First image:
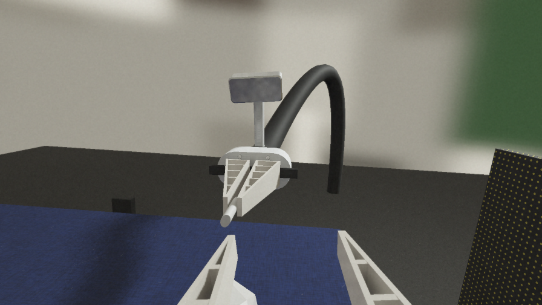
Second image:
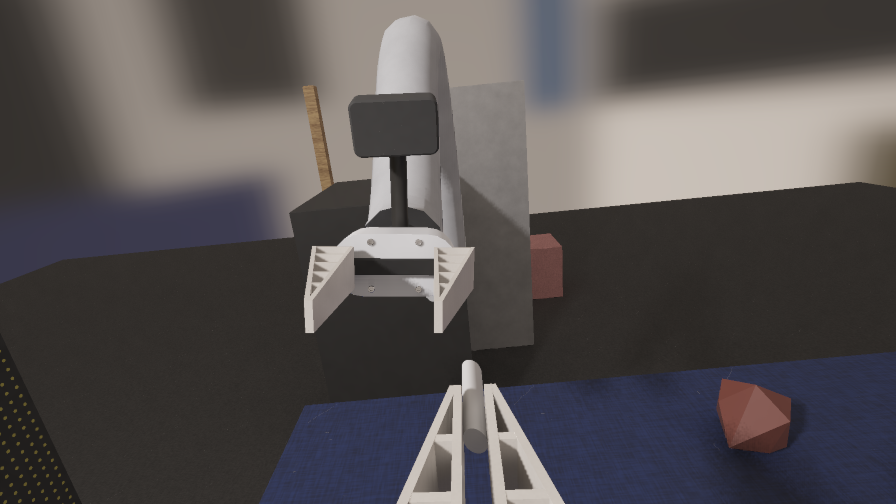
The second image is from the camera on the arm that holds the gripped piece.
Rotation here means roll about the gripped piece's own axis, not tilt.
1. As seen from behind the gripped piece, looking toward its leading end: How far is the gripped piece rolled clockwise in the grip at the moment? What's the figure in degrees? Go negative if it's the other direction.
-23
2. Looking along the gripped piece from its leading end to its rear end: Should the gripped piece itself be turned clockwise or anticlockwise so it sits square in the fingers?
Anticlockwise
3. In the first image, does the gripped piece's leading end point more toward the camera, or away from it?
Toward
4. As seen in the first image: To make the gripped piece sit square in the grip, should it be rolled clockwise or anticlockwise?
Anticlockwise
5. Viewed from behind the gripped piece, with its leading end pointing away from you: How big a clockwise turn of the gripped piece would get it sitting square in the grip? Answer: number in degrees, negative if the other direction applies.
23
